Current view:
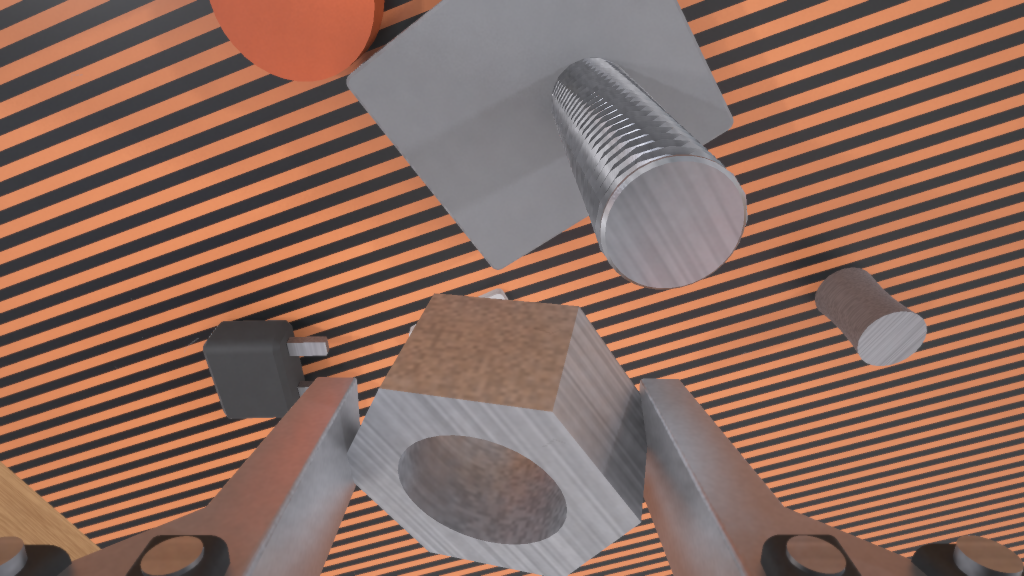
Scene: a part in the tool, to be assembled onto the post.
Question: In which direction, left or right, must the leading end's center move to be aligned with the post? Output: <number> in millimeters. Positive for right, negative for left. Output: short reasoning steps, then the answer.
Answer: Leading end at (514, 389), post at (674, 228)
Gap along the axis ≈ 7.1 mm
Pushed straight on, it lands at (513, 362)
Its miss has a component of 189.5 px left
Scale that way ≈ 6.01 px/mm
Offset = 189.5 / 6.01 = 31.5 mm
So: 31.5

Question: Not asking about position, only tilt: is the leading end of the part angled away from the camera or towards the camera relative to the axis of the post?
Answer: towards

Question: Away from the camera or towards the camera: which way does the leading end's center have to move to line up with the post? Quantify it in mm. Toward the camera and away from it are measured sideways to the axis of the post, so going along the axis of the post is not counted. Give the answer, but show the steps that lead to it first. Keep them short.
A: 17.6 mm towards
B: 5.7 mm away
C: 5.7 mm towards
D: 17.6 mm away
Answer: Leading end at (514, 389), post at (674, 228)
Gap along the axis ≈ 7.1 mm
Pushed straight on, it lands at (513, 362)
Its miss has a component of 88.2 px away from the camera
Scale that way ≈ 5.02 px/mm
Offset = 88.2 / 5.02 = 17.6 mm
So: A

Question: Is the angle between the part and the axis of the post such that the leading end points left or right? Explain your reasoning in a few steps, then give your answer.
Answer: Leading end at (514, 389)
20 mm back along its center line: (481, 491)
If it were straight, that would be at (519, 484)
The difference has a component of 41.2 px left
At about 7.02 px/mm, that's 41.2 / 7.02 = 5.9 mm
Its back end leans asin(5.9 / 20) = 17° that way, so its leading end points right
So: right
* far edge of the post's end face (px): (683, 285)
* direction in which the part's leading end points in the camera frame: [0.24, -0.59, 0.77]
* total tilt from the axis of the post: 17°
